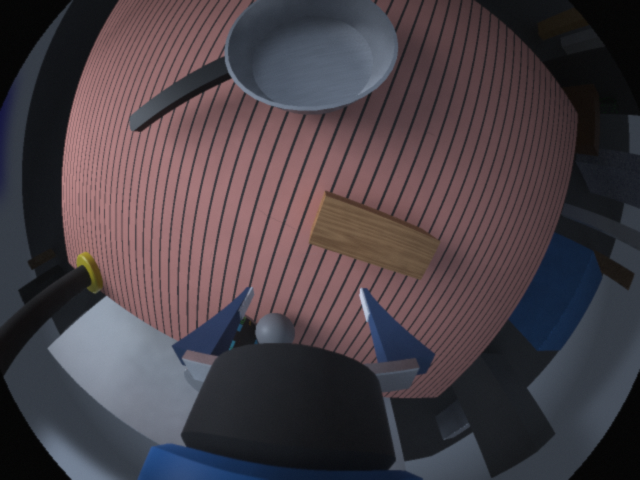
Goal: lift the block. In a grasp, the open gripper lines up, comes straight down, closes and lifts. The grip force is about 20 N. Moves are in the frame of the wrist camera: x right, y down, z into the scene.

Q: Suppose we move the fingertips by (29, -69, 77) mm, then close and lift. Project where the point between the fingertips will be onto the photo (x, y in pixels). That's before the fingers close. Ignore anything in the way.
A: (341, 201)

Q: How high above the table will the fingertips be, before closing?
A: 22 mm

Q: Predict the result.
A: It slips out as the fingers close.

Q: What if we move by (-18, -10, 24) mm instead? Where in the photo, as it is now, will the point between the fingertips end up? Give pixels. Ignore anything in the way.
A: (283, 270)

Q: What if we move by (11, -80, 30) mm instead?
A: (323, 176)

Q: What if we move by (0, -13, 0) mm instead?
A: (305, 271)

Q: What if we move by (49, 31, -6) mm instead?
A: (383, 339)

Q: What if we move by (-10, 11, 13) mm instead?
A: (292, 303)

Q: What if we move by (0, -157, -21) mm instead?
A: (307, 54)

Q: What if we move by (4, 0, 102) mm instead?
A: (316, 269)

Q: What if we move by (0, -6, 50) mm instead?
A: (309, 270)
